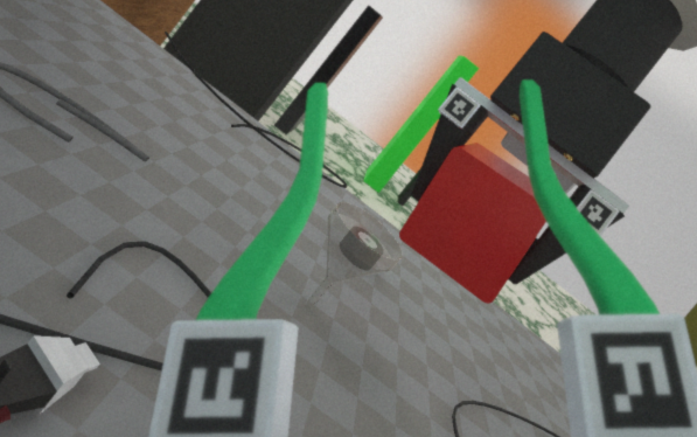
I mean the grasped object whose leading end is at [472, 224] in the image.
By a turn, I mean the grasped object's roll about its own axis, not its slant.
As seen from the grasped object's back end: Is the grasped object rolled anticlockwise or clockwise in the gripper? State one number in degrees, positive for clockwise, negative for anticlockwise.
+4.7
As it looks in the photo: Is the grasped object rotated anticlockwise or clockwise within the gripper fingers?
Anticlockwise
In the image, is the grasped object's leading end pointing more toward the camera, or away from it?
Toward
